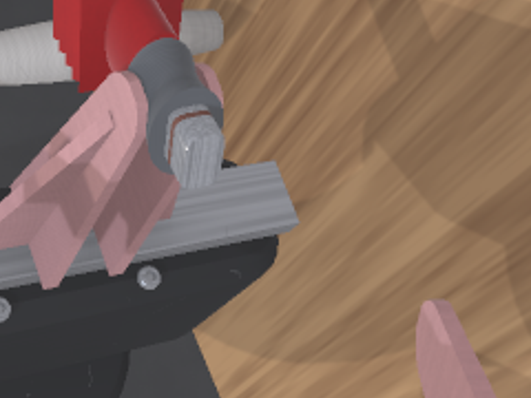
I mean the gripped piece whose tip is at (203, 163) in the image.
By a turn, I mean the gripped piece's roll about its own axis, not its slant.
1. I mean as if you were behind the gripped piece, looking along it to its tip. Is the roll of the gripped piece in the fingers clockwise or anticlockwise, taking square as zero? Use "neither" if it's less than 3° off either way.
Clockwise
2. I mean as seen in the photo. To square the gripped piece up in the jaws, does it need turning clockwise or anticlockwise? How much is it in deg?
Clockwise, 10°
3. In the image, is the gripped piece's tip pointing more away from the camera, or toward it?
Toward
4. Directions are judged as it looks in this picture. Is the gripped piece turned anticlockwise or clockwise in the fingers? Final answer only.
Anticlockwise
